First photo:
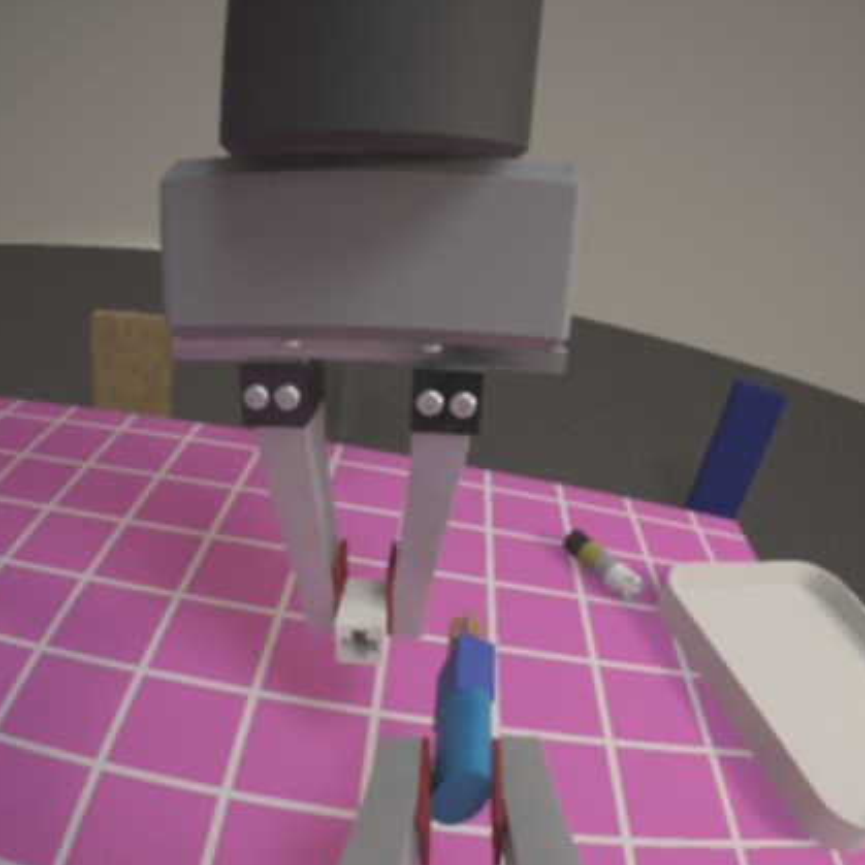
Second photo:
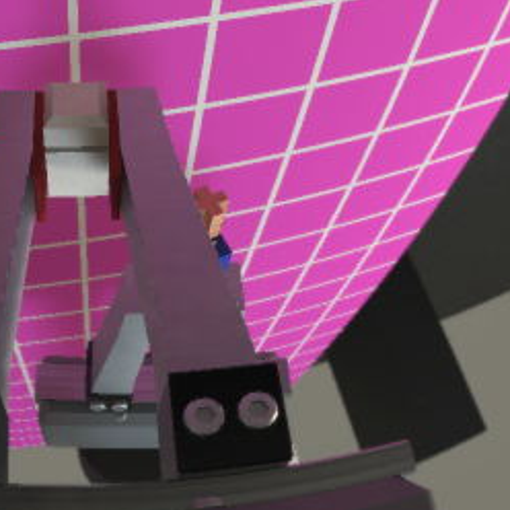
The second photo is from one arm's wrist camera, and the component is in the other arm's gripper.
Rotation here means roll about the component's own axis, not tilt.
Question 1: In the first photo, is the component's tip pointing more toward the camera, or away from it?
Away

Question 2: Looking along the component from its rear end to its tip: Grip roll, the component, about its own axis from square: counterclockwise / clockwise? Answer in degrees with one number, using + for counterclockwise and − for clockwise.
-23

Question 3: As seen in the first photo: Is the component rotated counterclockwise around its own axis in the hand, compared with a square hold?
No
